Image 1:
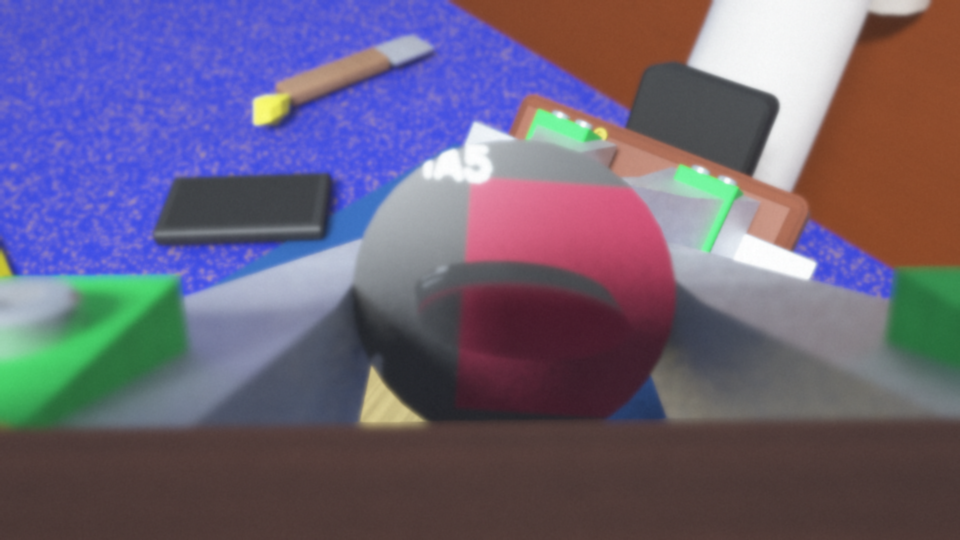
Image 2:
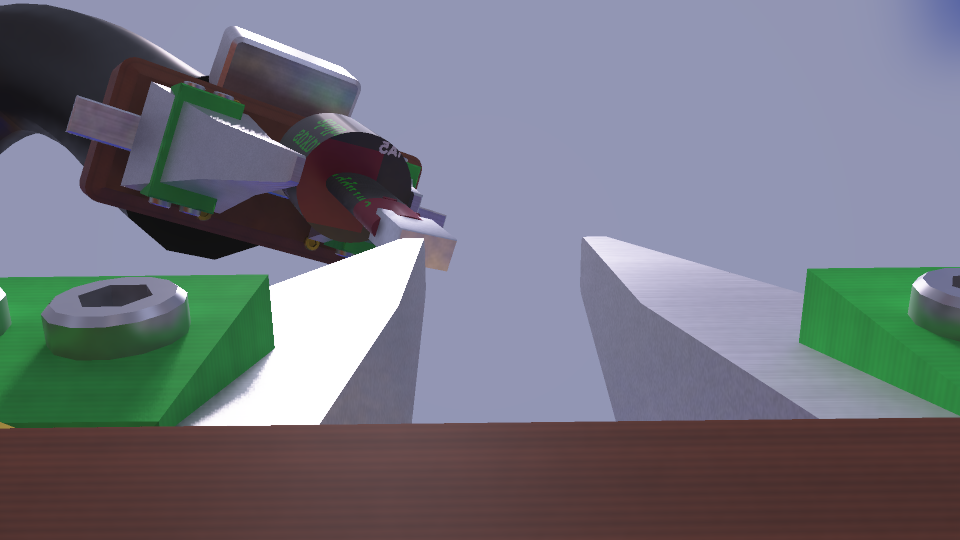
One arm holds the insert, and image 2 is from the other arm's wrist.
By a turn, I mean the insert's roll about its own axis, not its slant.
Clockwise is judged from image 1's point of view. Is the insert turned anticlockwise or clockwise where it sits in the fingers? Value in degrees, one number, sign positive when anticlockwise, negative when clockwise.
-5

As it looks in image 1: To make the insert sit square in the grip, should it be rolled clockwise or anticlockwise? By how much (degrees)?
Anticlockwise, 5°

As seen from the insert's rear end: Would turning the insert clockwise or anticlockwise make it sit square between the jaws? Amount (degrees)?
Anticlockwise, 5°
